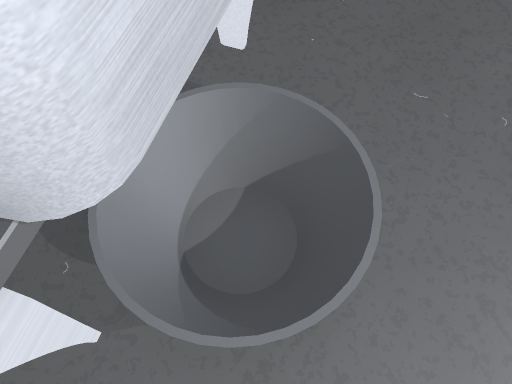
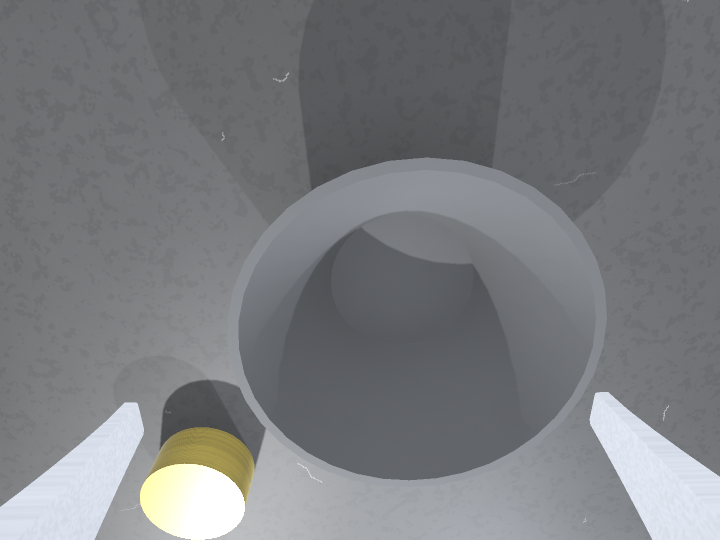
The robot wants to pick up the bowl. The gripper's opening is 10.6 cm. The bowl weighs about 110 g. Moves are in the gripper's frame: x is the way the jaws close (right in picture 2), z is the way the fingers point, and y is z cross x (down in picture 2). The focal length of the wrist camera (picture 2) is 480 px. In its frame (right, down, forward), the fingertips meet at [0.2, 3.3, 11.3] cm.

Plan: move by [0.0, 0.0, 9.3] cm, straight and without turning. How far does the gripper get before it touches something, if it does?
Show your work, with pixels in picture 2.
Path of the gripper's tip: [366, 411] to [361, 262]
Height above the table: 10.2 cm to 0.9 cm
After 7.8 cm, a finger hits the bowl at [507, 263].
Answer: About 7.8 cm

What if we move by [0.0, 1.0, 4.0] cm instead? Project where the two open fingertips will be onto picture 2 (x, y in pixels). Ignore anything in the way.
[198, 356] and [529, 349]
